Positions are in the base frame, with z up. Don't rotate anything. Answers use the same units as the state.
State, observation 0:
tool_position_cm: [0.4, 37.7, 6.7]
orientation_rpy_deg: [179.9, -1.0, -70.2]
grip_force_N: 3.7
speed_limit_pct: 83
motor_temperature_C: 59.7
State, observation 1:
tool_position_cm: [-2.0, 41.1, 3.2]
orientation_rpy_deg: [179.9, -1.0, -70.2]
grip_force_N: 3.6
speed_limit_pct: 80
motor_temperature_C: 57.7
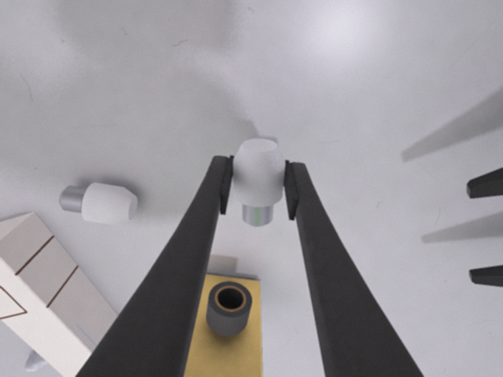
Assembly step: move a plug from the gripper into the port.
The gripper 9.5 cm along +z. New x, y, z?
[-2.0, 41.1, 12.7]
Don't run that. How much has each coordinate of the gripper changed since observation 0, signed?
[-2.4, 3.4, -3.5]
